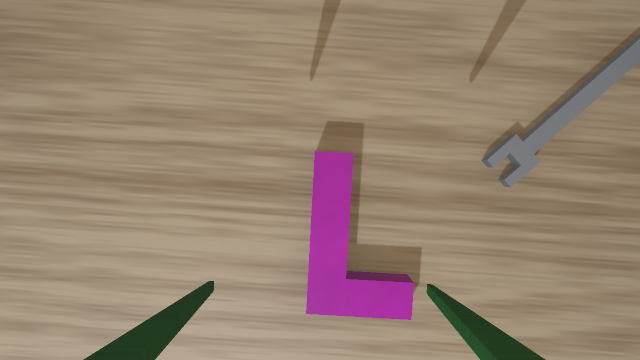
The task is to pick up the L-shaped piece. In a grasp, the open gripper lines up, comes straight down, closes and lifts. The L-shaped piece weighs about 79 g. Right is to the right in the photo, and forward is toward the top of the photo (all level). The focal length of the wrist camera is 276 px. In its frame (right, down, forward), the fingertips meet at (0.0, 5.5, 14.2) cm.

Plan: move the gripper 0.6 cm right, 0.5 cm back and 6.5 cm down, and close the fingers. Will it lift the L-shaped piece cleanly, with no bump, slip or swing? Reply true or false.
false

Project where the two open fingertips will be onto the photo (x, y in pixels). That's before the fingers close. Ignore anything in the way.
(256, 254) and (402, 256)
